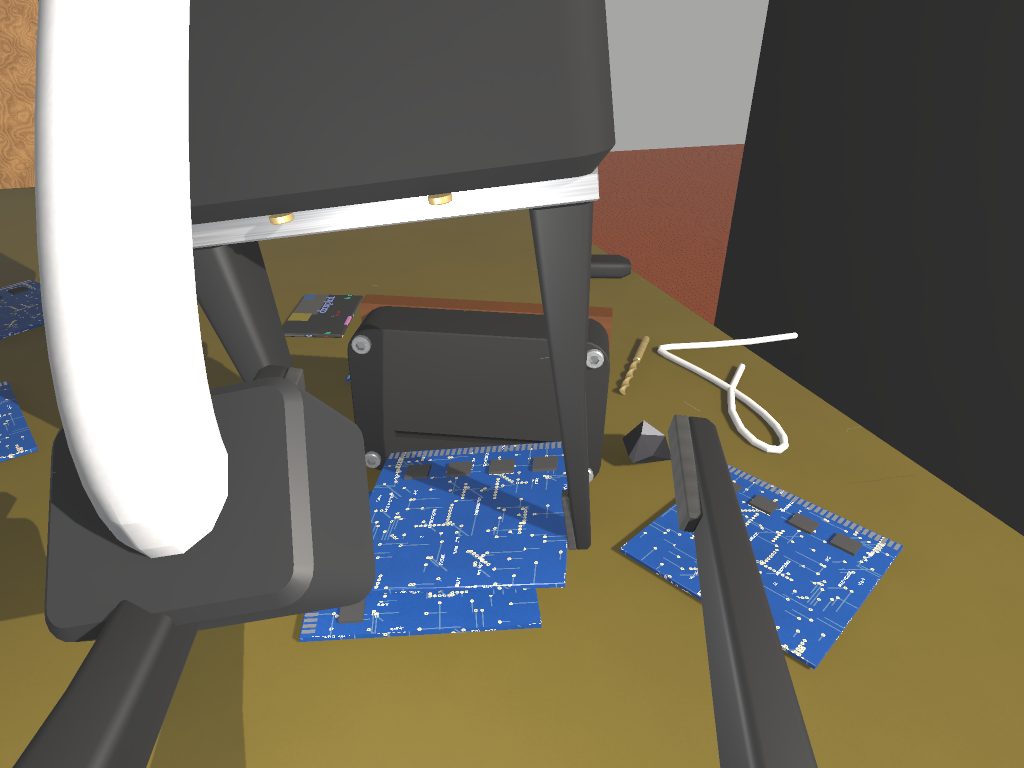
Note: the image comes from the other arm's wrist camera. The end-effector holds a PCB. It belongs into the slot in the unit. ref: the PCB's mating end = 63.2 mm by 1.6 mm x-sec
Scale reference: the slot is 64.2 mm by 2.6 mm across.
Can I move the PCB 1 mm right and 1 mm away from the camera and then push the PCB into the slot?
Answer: No. Turn the PCB 9 degrees clockwise, as seen from its rear end. Then make that move, and push it straight in.
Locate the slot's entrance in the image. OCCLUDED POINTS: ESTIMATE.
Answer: (484, 440)
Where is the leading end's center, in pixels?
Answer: (479, 448)
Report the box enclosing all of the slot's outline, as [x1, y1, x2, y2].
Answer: [395, 430, 576, 449]
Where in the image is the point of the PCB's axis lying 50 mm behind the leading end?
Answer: (454, 548)
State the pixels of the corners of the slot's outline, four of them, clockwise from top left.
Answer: (395, 430), (576, 443), (575, 449), (395, 436)
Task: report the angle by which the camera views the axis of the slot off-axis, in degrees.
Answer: 34 degrees
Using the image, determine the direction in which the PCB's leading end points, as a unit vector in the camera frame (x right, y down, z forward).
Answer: [0.10, -0.48, 0.87]
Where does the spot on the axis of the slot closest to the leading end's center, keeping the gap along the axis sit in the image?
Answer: (481, 451)
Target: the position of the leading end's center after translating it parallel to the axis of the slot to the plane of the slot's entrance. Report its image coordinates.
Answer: (482, 436)
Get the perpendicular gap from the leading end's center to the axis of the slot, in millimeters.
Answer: 2 mm
